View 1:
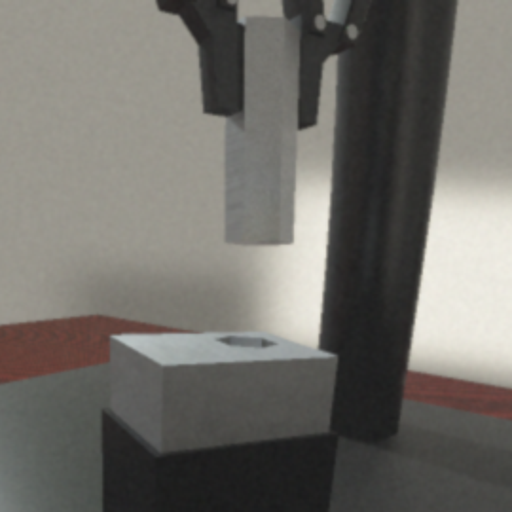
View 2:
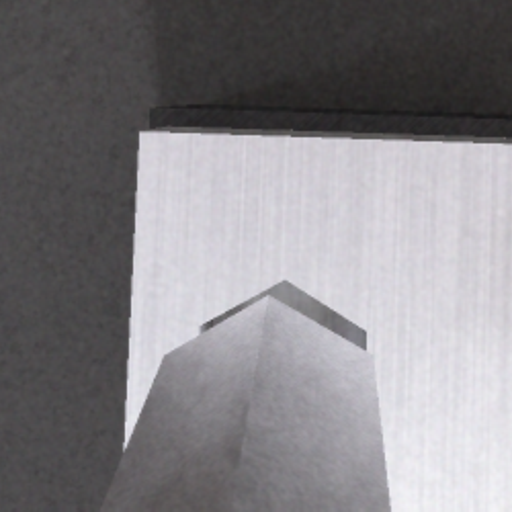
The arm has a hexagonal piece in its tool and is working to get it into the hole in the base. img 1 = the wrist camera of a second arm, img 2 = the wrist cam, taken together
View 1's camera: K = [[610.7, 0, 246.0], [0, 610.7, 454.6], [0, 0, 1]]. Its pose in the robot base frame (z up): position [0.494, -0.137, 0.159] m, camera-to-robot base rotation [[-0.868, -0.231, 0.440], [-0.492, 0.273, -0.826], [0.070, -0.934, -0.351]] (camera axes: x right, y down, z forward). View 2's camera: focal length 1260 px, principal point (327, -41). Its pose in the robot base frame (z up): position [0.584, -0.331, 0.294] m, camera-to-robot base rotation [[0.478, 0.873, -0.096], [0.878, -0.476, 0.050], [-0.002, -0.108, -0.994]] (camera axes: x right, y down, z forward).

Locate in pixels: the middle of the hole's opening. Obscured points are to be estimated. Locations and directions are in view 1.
(246, 341)
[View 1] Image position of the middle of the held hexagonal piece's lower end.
(259, 243)
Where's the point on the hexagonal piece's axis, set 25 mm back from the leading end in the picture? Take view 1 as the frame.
(260, 172)
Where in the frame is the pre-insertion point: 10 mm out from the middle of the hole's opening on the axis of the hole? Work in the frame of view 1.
(248, 316)
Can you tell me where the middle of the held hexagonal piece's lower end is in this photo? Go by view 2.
(268, 415)
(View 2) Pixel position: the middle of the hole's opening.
(281, 378)
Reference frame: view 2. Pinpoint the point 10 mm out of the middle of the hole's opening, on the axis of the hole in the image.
(278, 395)
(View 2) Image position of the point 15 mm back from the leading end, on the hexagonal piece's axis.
(261, 472)
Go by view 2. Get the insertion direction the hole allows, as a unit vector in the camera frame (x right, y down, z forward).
[0.00, 0.11, 0.99]
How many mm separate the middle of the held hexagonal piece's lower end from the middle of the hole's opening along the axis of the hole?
38.3 mm
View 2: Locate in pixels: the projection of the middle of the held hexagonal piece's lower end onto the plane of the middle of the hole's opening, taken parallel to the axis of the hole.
(282, 346)
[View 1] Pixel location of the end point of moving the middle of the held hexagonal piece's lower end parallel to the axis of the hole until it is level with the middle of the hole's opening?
(252, 343)
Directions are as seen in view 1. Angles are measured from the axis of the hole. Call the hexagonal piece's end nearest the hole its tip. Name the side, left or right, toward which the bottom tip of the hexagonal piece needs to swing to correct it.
left
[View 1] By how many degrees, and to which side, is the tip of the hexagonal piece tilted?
3° to the right
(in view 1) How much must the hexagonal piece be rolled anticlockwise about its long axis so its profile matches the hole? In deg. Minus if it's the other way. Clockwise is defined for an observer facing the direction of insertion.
-2
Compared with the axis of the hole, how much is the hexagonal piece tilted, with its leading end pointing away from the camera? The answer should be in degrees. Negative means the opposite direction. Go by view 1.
-5
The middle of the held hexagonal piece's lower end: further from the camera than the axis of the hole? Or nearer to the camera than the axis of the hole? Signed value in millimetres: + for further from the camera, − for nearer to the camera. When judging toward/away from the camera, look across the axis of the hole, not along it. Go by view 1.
-3.7
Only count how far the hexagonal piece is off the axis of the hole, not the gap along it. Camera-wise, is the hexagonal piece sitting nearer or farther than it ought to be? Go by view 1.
nearer
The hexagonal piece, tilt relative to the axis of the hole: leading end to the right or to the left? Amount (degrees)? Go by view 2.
0°
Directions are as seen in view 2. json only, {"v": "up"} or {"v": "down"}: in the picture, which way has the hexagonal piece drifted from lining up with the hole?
{"v": "up"}
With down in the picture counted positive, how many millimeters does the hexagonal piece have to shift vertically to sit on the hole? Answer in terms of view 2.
4.3 mm
